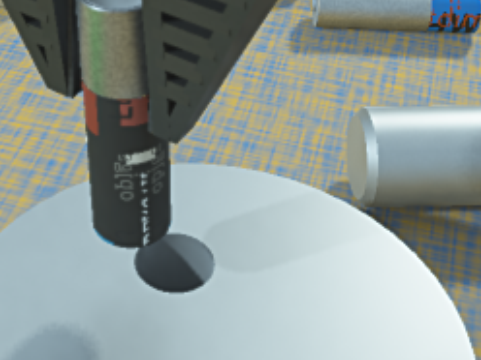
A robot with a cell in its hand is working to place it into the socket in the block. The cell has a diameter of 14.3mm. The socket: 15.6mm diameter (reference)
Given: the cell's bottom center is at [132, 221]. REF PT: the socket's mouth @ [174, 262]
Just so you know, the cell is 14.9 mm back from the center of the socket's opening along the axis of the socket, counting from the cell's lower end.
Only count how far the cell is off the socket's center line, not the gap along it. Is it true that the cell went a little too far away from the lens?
No
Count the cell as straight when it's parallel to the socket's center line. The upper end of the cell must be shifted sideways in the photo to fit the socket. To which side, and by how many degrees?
Right, 3°
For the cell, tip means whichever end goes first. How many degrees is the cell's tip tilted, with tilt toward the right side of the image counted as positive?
3°
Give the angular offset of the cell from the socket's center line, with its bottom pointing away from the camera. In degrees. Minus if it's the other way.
-1
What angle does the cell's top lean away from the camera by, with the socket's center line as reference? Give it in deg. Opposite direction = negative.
1
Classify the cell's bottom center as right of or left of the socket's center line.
left
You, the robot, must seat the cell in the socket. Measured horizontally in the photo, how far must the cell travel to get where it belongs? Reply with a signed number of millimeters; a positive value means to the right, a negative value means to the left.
+8 mm
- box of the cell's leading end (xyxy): [92, 194, 171, 250]
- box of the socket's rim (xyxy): [134, 233, 214, 293]
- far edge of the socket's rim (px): [175, 233]
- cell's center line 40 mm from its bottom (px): [123, 38]
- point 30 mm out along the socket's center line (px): [181, 142]
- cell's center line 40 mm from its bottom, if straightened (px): [137, 41]
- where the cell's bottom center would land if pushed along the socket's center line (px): [130, 278]
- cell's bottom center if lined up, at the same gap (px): [177, 205]
